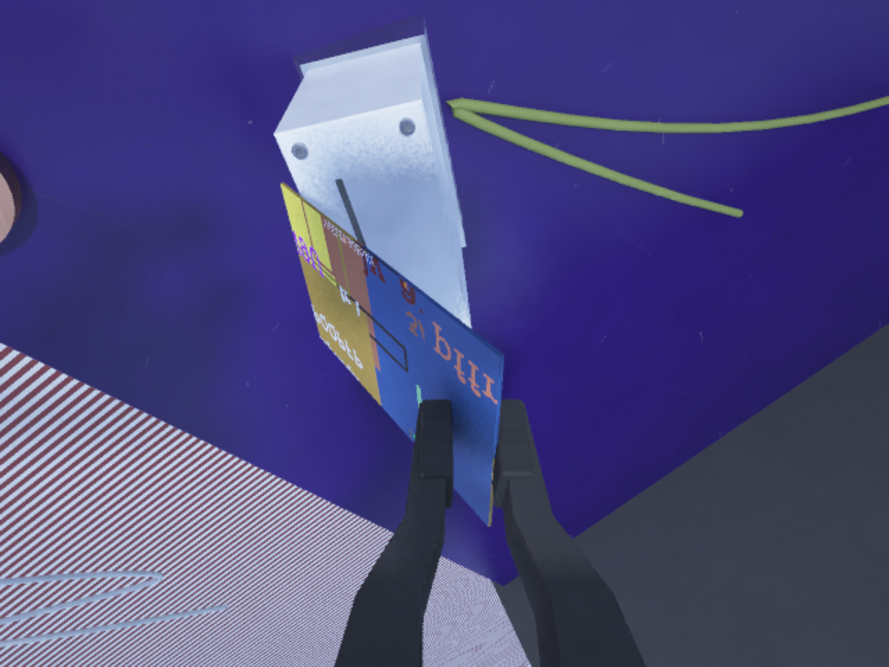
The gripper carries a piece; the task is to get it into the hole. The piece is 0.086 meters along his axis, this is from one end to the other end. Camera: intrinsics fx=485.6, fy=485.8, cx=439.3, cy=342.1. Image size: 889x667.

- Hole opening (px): (366, 256)
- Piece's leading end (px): (303, 269)
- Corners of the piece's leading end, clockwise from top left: (281, 188), (284, 187), (321, 332), (319, 333)
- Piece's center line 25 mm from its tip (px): (343, 308)
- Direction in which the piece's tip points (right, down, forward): [-0.60, -0.52, 0.61]
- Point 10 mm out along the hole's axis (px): (364, 274)
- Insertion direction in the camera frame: [-0.04, -0.70, 0.72]
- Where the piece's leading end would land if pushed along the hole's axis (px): (311, 242)
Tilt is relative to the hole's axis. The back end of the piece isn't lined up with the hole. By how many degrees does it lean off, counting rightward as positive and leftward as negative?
+32°
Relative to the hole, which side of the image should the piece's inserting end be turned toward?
Right
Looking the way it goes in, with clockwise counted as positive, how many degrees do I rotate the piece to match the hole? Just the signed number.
-11
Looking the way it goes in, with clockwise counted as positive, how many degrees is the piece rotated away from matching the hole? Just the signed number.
+11
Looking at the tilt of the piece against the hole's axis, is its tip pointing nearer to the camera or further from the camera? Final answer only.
Further
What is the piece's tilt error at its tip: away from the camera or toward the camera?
The tip is off by 15° away from the camera.
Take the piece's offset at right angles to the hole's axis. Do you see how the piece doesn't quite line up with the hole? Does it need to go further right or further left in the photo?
It needs to go further right.
